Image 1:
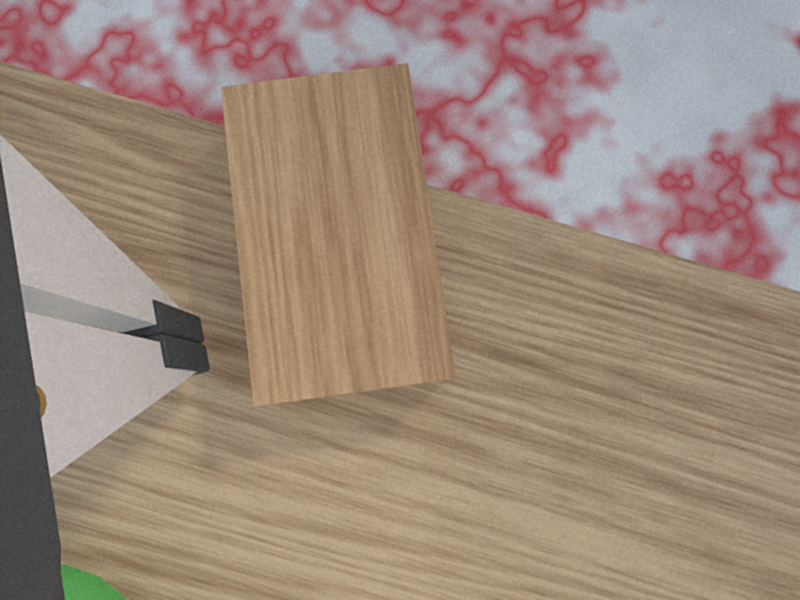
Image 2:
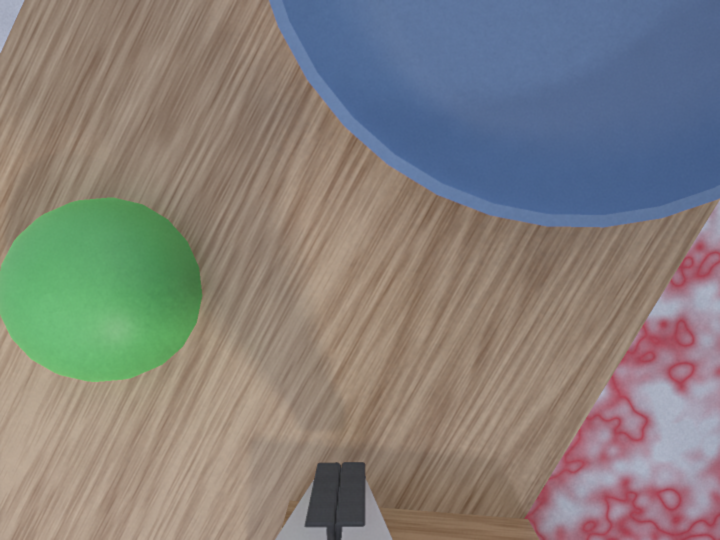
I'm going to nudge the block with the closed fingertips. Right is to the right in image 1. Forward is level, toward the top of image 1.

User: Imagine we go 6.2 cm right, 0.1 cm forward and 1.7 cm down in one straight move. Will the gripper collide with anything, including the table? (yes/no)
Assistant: yes
